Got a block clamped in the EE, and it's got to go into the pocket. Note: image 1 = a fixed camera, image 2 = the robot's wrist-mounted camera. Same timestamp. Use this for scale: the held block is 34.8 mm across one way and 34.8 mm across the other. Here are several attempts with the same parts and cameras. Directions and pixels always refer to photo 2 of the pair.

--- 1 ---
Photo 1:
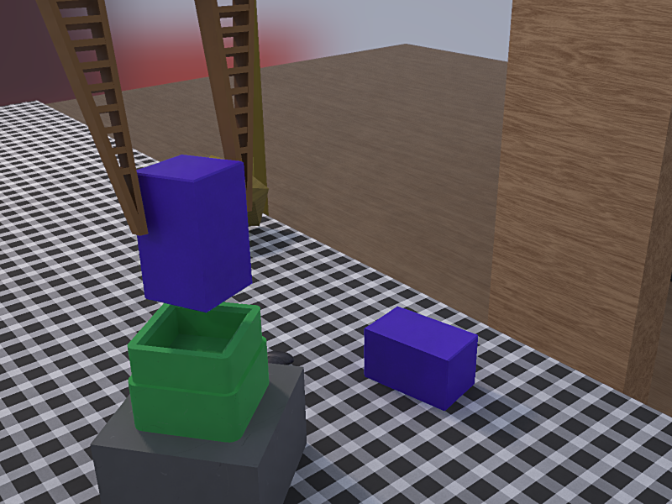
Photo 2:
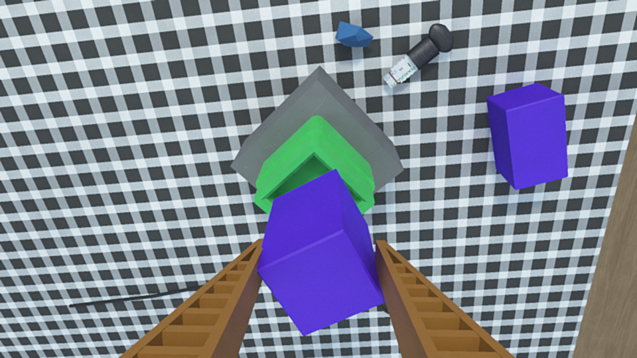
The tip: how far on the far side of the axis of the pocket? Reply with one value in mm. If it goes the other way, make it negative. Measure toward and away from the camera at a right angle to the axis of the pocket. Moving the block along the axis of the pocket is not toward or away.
-3.0

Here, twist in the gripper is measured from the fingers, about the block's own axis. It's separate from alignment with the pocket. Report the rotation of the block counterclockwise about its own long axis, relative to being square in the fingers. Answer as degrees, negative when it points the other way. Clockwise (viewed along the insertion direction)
29

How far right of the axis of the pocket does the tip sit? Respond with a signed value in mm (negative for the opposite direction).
4.2

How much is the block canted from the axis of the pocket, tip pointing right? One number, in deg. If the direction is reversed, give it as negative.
-1
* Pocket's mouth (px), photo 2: (313, 201)
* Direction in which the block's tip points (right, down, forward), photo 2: [0.00, -0.38, 0.92]

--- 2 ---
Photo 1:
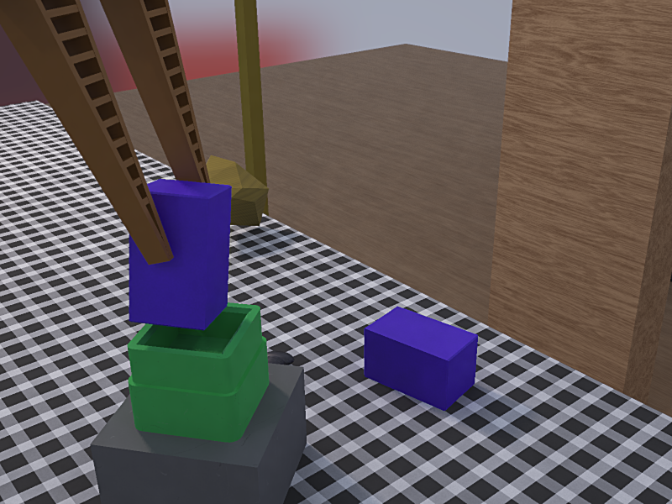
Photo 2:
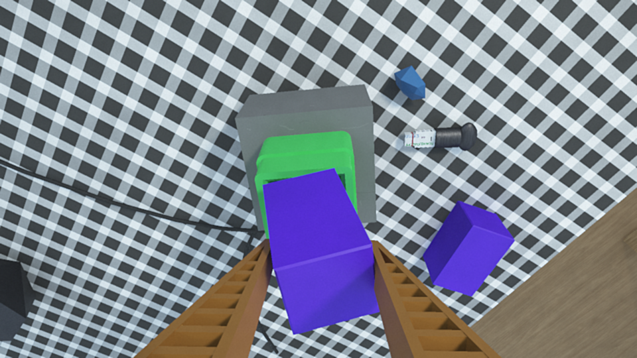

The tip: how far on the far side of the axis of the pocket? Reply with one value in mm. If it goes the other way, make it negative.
-7.1

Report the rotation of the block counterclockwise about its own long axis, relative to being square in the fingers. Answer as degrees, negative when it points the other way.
10

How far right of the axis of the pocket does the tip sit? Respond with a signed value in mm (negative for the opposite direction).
-1.7

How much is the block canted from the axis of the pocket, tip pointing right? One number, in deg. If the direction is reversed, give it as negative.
-12
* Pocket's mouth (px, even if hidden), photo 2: (307, 211)
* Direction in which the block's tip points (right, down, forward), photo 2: [-0.19, -0.48, 0.86]

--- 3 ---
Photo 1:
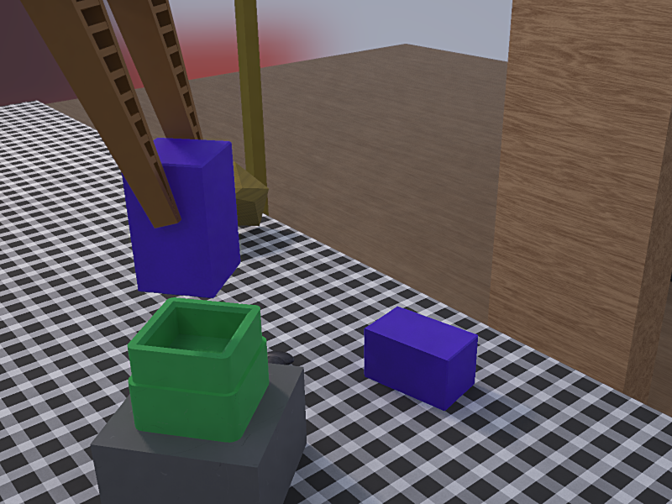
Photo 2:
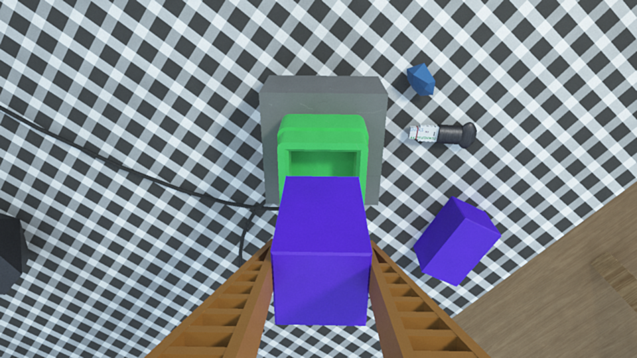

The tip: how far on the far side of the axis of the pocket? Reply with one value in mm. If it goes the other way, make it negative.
0.0

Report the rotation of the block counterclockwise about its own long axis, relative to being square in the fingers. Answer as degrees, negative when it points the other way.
0

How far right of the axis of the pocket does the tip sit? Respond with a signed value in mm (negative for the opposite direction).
0.0

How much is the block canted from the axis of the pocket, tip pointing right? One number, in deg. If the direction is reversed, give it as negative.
0
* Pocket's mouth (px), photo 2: (322, 183)
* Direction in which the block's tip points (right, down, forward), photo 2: [0.01, -0.46, 0.89]

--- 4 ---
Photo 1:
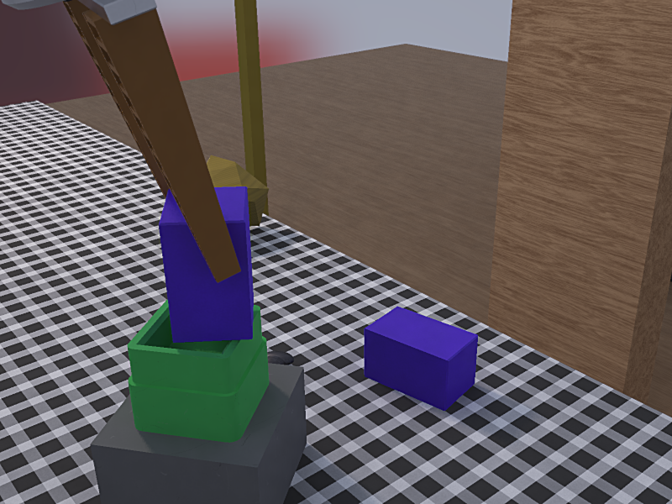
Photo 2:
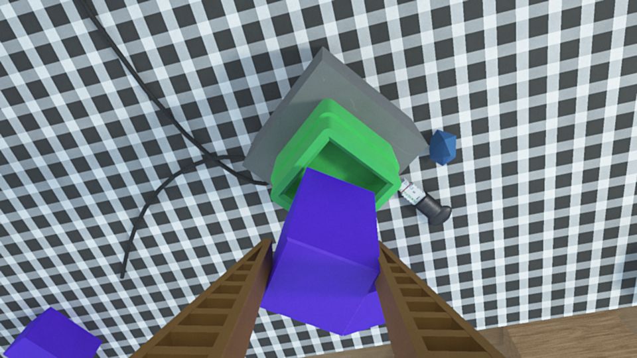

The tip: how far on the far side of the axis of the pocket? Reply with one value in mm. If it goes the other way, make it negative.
8.0

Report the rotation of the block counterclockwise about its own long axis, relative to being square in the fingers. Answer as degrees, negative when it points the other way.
-20

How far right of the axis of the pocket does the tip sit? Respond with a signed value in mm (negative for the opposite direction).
-4.0

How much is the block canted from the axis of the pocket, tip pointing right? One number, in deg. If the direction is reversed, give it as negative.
4
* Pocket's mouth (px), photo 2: (335, 190)
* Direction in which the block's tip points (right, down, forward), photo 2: [0.09, -0.44, 0.89]

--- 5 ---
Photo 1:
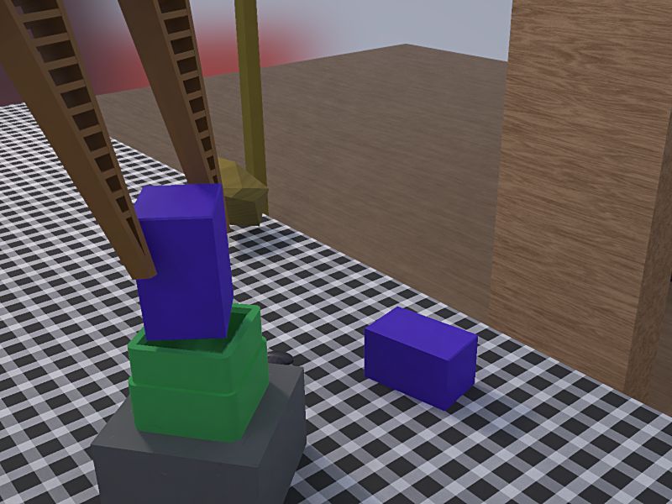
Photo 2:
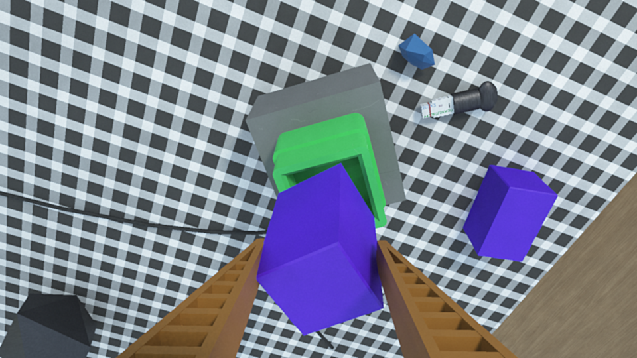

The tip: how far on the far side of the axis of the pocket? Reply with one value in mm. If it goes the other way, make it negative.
0.0

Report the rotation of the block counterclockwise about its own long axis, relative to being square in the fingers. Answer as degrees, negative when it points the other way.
31

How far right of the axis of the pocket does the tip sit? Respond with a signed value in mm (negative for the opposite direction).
-2.5

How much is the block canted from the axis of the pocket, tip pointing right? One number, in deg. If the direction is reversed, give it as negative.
3
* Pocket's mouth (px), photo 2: (331, 199)
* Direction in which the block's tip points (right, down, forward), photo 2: [0.07, -0.49, 0.87]

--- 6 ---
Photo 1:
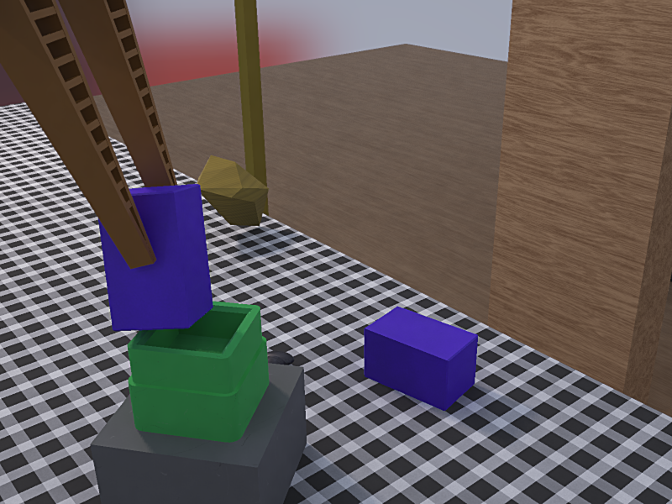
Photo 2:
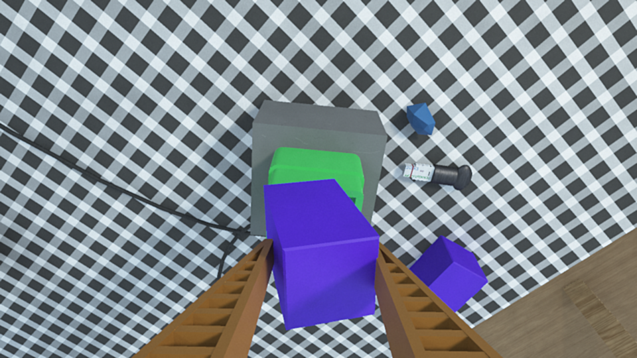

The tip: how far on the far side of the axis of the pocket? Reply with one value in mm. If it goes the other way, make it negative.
-11.9

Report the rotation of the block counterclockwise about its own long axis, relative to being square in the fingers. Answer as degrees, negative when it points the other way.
1

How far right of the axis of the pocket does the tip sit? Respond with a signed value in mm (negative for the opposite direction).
-6.8

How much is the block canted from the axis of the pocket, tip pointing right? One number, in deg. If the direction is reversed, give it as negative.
-14
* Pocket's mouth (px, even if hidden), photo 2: (312, 227)
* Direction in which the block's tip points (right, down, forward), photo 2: [-0.24, -0.35, 0.90]
